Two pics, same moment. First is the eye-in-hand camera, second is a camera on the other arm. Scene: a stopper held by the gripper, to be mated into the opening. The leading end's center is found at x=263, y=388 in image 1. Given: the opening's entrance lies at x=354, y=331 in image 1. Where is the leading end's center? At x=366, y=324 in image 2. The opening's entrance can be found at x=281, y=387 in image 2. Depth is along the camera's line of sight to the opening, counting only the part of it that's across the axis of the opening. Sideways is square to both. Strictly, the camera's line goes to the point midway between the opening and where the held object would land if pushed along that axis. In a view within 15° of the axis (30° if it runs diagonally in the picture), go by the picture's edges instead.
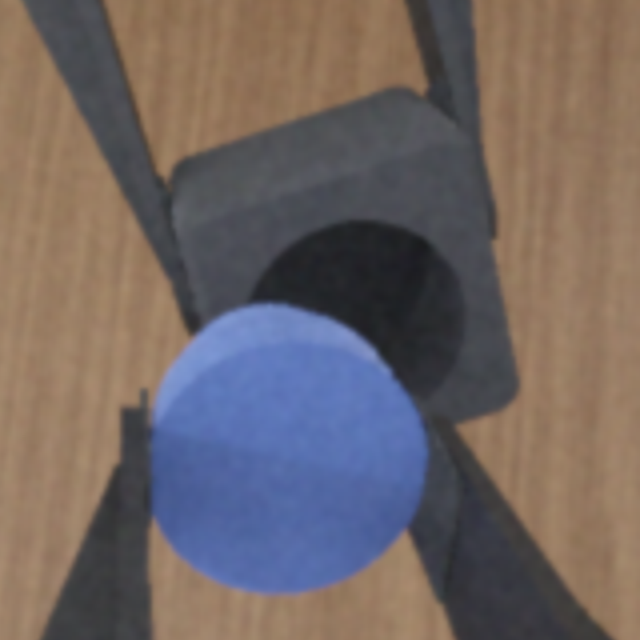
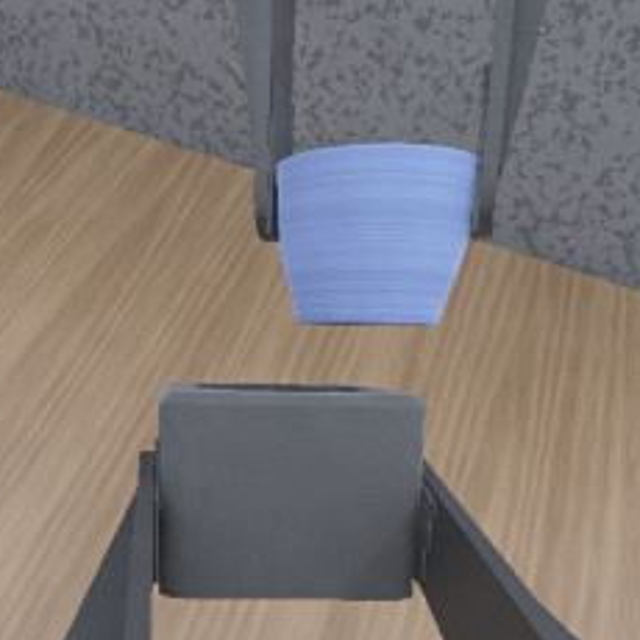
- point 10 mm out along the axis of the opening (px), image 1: x=368, y=361
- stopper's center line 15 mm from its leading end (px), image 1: x=278, y=444
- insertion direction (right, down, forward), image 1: [-0.03, -0.49, 0.87]
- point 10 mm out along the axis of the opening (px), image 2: x=283, y=319
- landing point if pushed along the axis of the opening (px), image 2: x=362, y=389
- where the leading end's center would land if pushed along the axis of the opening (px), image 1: x=255, y=357
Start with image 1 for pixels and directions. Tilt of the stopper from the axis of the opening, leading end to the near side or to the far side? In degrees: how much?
0°
